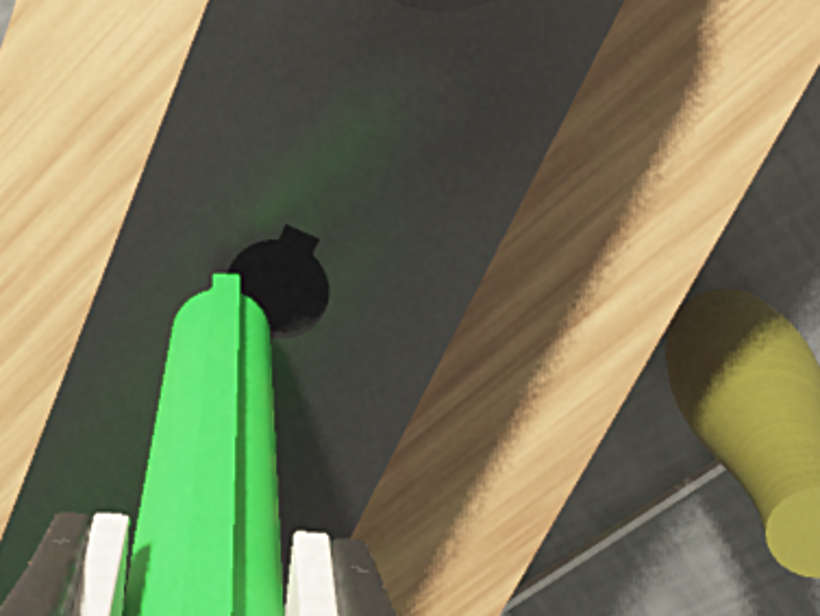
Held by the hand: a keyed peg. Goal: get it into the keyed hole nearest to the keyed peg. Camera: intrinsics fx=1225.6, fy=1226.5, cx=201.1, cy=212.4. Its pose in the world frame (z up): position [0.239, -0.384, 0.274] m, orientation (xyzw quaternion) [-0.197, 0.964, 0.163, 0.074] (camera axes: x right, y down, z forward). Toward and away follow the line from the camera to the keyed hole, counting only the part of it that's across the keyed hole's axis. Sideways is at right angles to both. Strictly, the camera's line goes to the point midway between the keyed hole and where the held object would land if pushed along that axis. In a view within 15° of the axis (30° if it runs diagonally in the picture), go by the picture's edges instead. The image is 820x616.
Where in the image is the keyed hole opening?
[276, 289]

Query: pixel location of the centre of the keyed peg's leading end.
[221, 334]

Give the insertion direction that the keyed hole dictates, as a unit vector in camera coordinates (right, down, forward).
[0.21, -0.29, 0.94]

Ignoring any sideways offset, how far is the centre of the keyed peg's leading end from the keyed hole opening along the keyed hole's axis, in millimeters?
9.0 mm

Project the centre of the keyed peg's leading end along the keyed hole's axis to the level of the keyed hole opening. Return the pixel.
[235, 306]

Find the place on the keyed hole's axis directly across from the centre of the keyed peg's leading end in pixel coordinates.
[265, 316]

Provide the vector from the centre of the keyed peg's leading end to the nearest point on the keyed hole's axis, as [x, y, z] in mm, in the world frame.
[-3.9, -4.4, 0.0]

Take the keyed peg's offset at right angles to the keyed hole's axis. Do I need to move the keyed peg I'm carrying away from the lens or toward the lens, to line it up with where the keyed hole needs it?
I need to move it toward the lens.

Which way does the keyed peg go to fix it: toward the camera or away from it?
Toward the camera, 4.5 mm.

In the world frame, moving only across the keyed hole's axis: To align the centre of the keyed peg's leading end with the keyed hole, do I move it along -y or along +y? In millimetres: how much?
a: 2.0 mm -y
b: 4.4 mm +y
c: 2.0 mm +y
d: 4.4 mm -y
d

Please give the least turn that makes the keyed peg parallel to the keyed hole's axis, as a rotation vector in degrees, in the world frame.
[-6, 8, 0]

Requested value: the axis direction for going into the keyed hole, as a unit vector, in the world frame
[0.00, 0.00, -1.00]

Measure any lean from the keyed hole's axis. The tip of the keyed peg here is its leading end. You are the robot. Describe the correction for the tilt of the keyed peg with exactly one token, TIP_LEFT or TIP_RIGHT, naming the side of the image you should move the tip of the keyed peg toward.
TIP_RIGHT

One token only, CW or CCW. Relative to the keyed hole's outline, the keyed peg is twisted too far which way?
CCW

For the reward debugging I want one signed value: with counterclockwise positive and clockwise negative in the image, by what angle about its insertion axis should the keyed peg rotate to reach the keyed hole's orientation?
-17°

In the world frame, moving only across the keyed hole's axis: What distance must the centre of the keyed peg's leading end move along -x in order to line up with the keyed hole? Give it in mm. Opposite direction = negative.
3.9

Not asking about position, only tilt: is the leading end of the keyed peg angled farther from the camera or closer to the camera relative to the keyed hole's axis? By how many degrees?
farther, 7°

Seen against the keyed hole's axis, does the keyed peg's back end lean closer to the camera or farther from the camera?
closer
